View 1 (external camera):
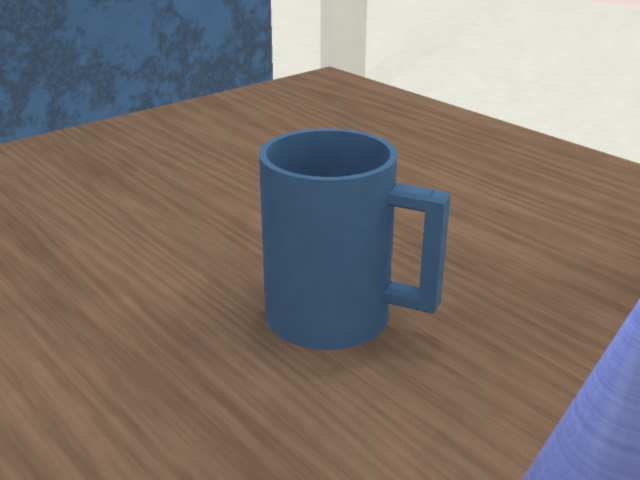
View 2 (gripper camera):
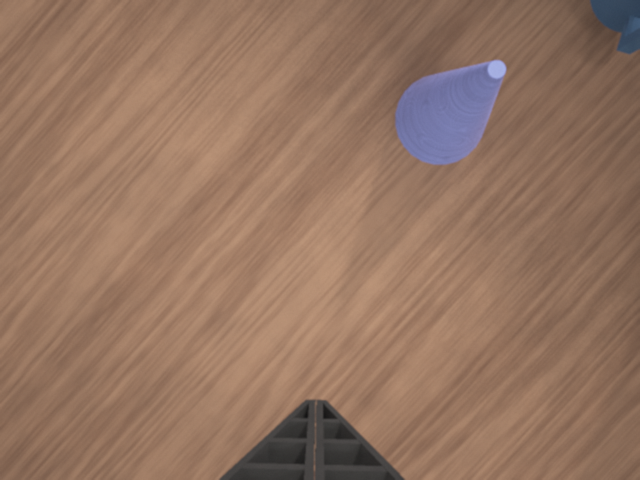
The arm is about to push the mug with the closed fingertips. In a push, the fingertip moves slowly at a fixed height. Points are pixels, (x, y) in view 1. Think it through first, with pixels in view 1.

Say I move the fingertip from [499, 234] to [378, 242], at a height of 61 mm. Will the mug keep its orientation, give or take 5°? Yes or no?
Center of mass: [338, 248]
Looking along the push, its line passes 30 mm left of the center of mass.
Pushing on the left turns it clockwise.
Answer: No
